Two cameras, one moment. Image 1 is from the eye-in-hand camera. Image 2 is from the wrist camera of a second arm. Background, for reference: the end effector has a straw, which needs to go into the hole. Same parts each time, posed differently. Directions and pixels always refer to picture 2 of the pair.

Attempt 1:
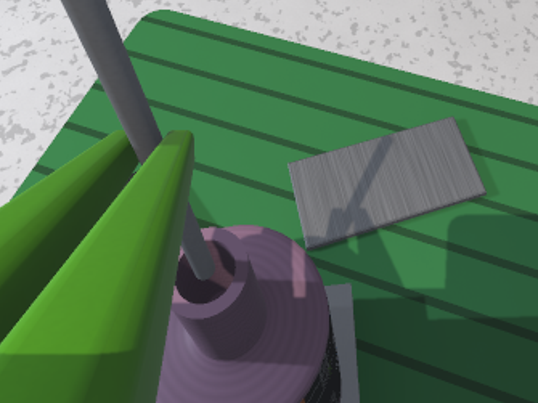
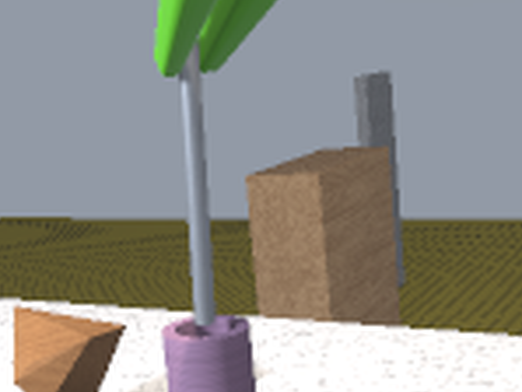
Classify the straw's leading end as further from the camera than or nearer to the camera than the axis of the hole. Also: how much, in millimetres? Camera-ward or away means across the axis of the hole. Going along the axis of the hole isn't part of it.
Further, 0.1 mm

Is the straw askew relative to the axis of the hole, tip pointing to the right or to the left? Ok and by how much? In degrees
Left, 2 degrees
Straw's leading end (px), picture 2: (205, 321)
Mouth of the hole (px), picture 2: (205, 327)

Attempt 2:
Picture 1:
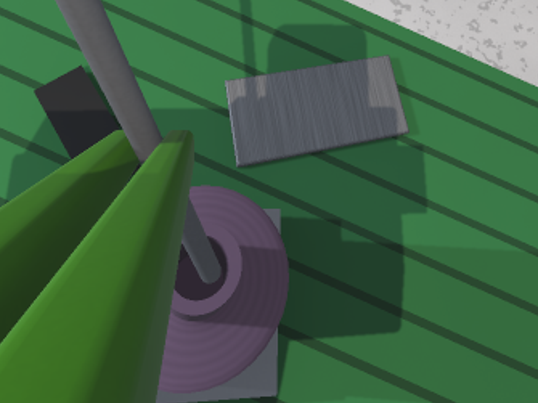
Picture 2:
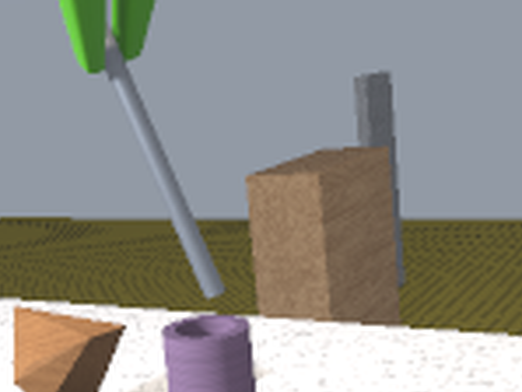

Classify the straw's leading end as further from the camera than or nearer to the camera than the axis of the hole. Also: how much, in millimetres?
Nearer, 0.3 mm

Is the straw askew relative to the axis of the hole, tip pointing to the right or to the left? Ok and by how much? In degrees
Right, 18 degrees
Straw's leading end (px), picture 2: (215, 294)
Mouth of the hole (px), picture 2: (205, 327)
